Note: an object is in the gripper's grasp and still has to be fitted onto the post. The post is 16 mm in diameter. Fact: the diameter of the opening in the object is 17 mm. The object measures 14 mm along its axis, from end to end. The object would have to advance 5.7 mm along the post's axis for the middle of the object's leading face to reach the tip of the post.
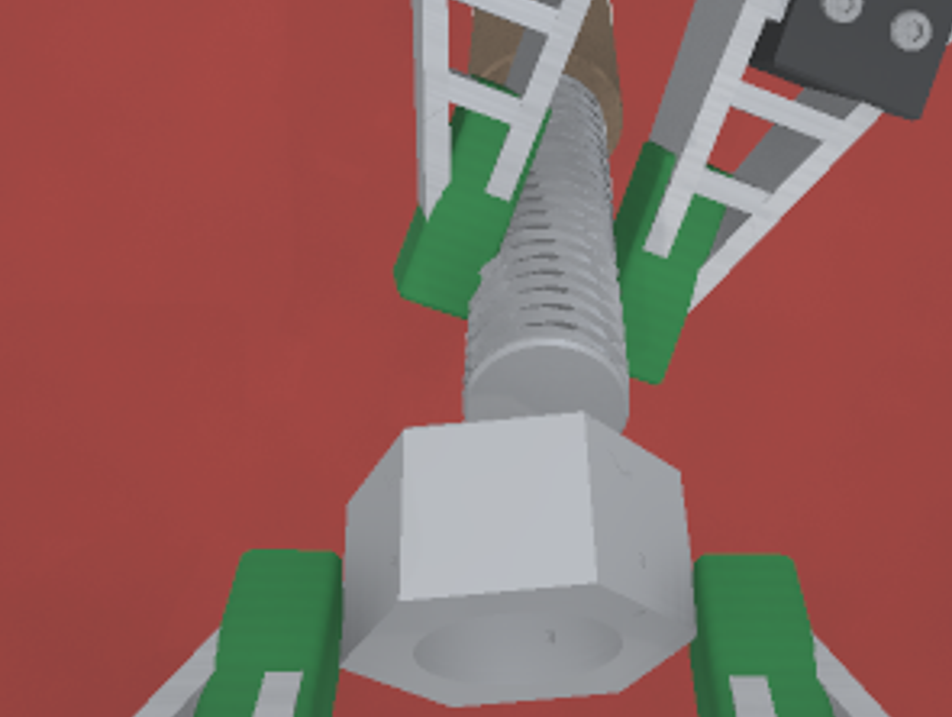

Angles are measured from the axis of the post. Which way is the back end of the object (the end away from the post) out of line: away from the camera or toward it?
Away from the camera
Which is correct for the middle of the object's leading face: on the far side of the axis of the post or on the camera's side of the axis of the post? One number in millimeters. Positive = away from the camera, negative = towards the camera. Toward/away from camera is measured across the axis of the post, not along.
3.3
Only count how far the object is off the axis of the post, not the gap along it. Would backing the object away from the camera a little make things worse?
Yes
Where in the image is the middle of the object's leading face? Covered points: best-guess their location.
(512, 484)
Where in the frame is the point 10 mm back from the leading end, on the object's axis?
(516, 603)
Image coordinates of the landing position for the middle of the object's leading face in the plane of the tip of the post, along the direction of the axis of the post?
(513, 437)
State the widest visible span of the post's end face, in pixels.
158 px
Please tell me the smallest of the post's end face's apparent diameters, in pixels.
124 px
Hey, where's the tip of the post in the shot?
(546, 409)
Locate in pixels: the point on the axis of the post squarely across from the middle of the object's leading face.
(547, 455)
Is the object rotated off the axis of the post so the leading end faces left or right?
Left
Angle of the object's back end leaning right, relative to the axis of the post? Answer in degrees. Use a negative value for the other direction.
2.8
